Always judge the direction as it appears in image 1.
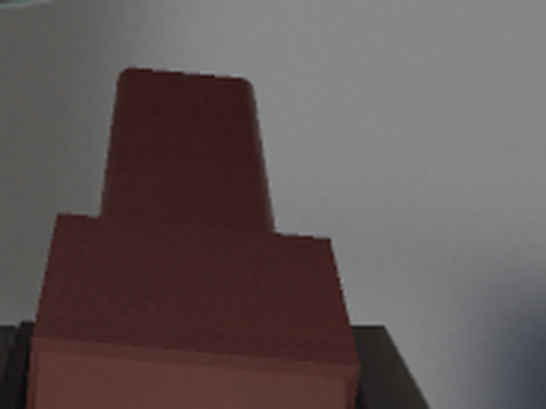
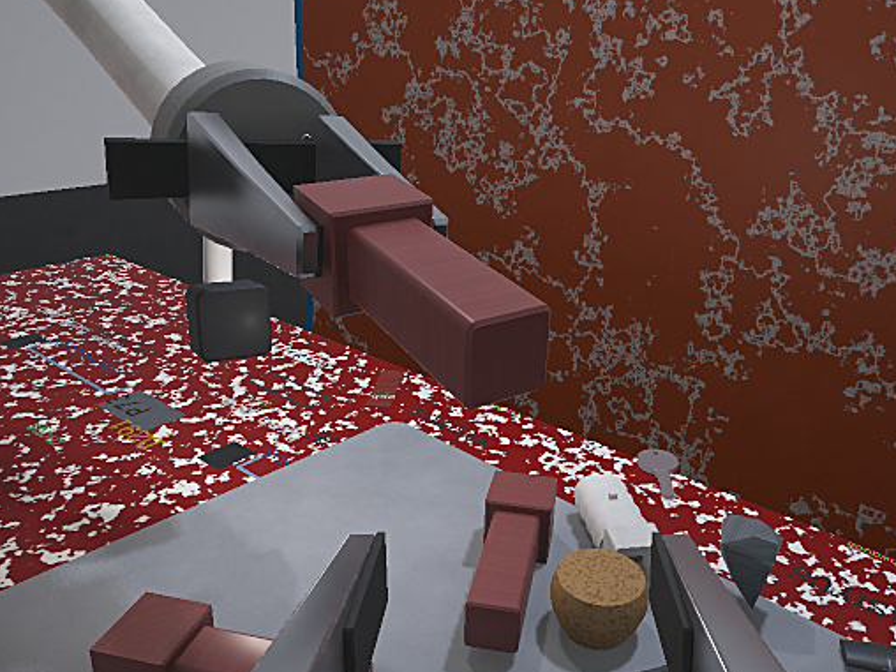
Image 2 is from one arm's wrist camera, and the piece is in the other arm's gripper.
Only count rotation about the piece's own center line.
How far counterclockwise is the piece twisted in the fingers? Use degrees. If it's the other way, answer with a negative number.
-6
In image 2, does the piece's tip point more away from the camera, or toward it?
toward
